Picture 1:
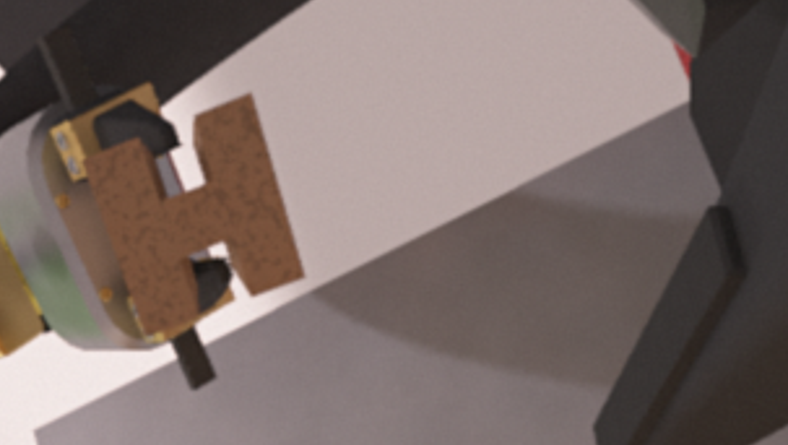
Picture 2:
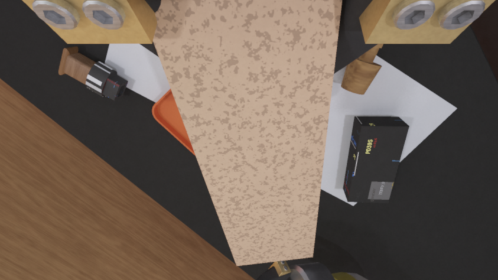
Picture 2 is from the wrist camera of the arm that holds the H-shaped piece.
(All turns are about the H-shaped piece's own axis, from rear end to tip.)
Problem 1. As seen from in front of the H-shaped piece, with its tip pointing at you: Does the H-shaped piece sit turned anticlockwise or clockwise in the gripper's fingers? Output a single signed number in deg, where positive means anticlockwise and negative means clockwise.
-4

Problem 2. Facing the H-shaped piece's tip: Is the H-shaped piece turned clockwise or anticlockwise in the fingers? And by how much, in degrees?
clockwise, 4°

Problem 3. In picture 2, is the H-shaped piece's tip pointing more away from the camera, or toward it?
away
